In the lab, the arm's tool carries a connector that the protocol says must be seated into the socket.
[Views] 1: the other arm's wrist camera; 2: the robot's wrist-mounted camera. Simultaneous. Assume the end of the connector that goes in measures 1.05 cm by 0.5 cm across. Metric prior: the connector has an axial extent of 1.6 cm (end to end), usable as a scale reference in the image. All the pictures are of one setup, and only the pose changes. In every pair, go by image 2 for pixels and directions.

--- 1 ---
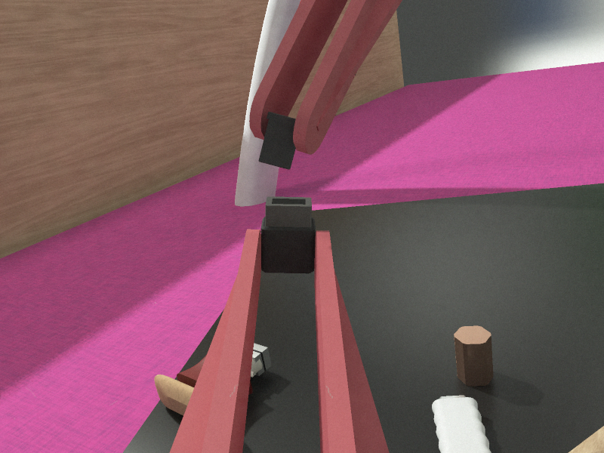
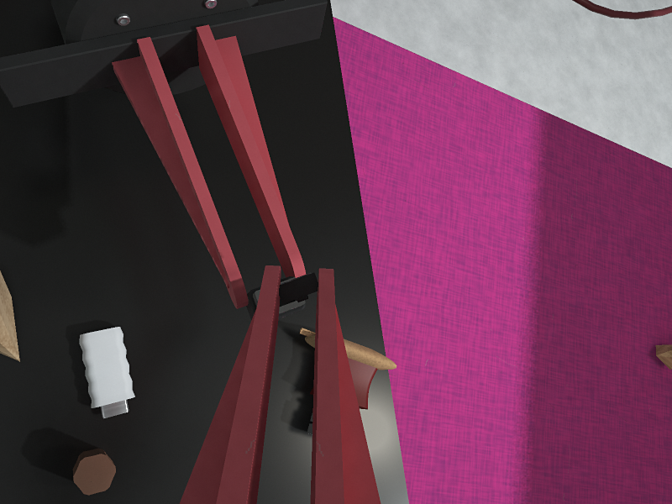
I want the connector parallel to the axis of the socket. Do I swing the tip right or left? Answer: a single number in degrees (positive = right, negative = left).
-11
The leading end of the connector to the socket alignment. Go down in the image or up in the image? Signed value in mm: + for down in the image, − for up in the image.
3
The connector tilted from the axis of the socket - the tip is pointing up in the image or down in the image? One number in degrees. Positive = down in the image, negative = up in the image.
-11
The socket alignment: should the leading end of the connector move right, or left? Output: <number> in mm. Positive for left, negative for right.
4
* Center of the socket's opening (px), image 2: [280, 297]
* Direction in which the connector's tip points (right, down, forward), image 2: [-0.05, 0.00, 1.00]

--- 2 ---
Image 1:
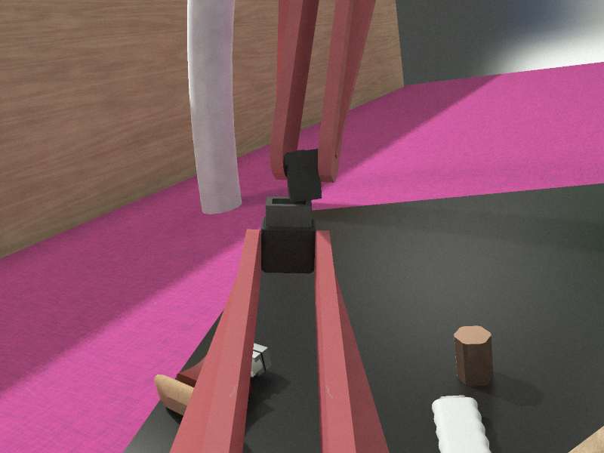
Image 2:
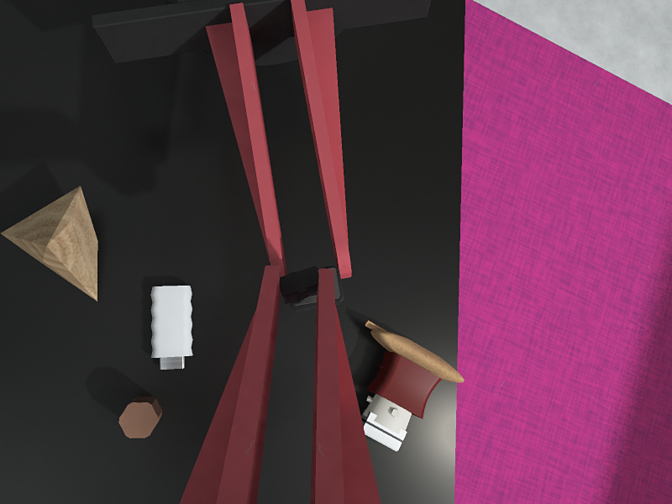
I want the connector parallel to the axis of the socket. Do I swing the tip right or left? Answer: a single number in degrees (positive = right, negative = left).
4
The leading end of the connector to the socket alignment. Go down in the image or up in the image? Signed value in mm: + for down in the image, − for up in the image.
-2
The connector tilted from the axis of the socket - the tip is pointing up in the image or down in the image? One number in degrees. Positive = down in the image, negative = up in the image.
9
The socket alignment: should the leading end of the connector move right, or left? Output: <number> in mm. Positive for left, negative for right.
-5
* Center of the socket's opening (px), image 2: [314, 286]
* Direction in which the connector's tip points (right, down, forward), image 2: [-0.09, 0.28, 0.95]

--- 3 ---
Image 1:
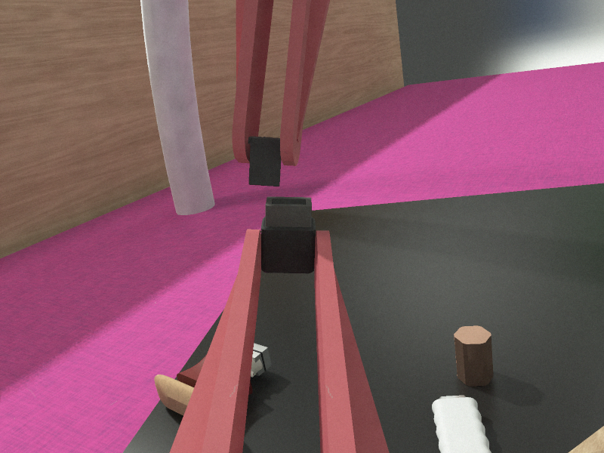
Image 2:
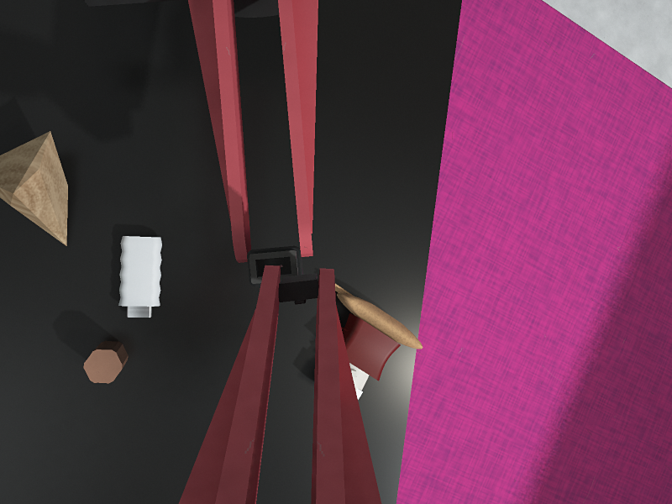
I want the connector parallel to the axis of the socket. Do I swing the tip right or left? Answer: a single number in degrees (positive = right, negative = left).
-2
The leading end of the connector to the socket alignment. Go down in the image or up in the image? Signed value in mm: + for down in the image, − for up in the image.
-5
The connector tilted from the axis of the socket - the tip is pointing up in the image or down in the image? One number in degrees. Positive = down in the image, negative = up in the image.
-6
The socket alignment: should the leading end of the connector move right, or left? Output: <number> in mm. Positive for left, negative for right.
9
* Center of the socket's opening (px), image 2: [273, 267]
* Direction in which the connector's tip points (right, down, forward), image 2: [-0.01, -0.10, 0.99]

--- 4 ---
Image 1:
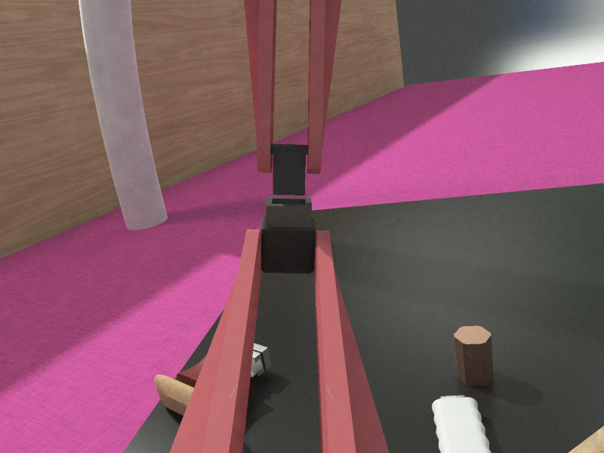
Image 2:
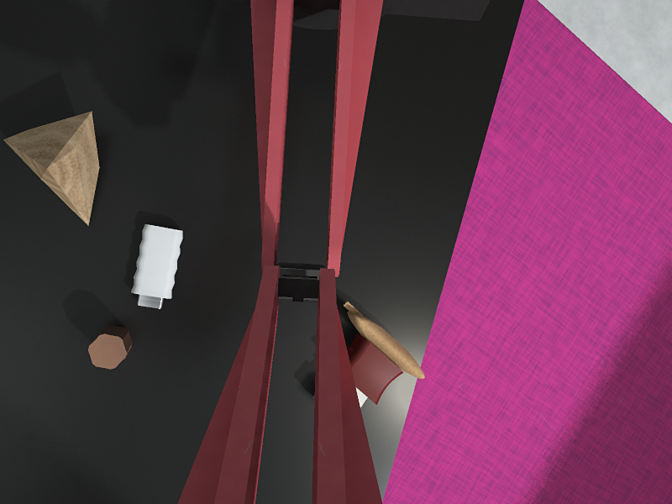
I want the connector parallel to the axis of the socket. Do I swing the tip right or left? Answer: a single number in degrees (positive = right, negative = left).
0
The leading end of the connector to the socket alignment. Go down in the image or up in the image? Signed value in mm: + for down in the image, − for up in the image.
0
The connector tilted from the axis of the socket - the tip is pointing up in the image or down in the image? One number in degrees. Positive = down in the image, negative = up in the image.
0
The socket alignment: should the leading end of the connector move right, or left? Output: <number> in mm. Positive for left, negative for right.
0
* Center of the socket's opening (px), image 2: [299, 284]
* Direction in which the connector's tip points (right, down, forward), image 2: [-0.05, 0.00, 1.00]

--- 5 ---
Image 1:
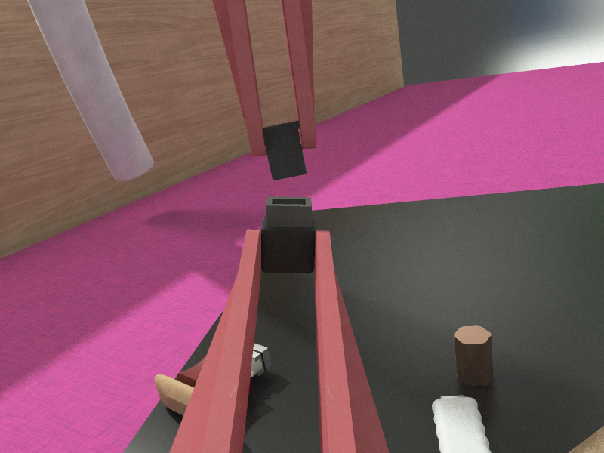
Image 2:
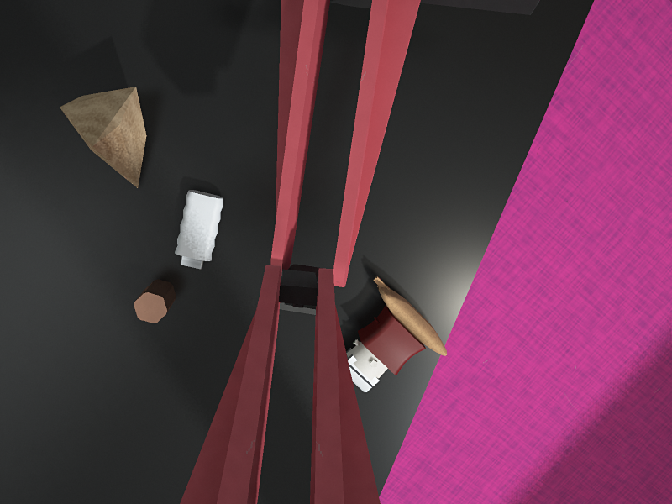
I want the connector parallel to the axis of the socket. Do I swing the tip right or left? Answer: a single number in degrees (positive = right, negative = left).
12
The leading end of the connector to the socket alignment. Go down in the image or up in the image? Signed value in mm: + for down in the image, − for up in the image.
10
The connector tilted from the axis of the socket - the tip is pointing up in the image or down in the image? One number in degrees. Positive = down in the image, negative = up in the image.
-6
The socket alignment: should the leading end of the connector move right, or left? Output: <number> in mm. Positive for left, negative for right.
1
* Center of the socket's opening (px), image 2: [301, 298]
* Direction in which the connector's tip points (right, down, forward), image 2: [-0.10, -0.28, 0.95]
